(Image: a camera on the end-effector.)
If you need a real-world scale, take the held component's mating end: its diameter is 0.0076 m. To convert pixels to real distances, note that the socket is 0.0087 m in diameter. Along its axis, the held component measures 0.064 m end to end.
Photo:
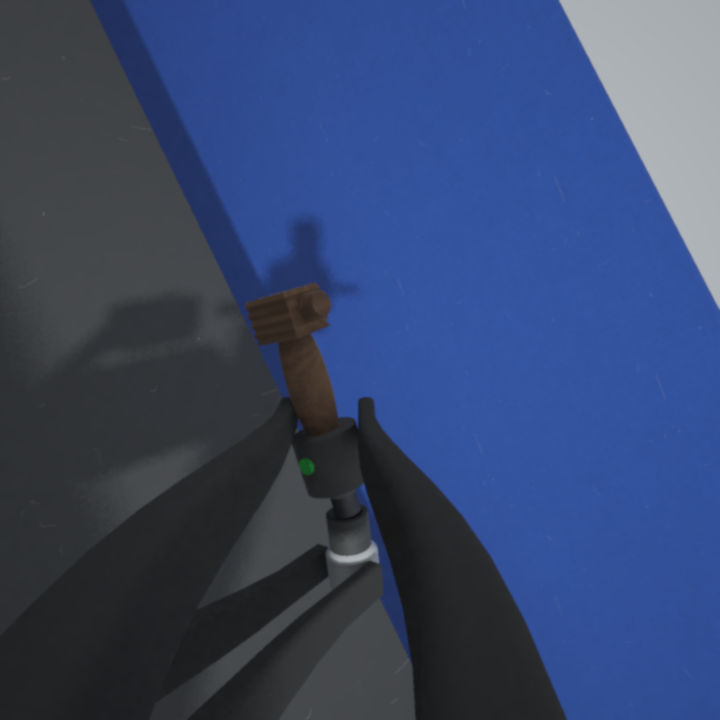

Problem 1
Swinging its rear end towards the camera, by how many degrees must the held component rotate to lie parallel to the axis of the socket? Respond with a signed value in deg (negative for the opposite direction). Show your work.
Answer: If it were straight, the held component would be seen about 64° from end-on
It's seen about 66° from end-on
Its rear end leans 66 - 64 = 2° away from the camera, so its tip points towards the camera
Answer: 2
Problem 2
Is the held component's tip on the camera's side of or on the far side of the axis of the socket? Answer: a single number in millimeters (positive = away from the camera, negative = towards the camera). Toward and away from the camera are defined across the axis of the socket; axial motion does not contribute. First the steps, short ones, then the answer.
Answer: Tip at (348, 511), socket at (346, 512)
Gap along the axis ≈ 1.2 mm
Pushed straight in, it lands at (348, 515)
Its miss has a component of 3.5 px towards the camera
Scale that way ≈ 1.61 px/mm
Offset = 3.5 / 1.61 = 2.2 mm
Answer: -2.2
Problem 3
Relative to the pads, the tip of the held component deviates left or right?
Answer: right
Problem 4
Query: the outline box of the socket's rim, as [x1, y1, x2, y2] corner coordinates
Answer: [331, 505, 361, 519]
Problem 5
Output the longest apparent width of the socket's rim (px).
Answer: 30
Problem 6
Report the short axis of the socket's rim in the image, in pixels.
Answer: 14
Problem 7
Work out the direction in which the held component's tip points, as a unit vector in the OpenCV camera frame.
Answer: [0.27, 0.95, 0.17]
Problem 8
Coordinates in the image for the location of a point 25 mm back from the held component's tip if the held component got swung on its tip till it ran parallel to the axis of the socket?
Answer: (337, 427)
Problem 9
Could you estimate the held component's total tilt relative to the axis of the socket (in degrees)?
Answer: 10
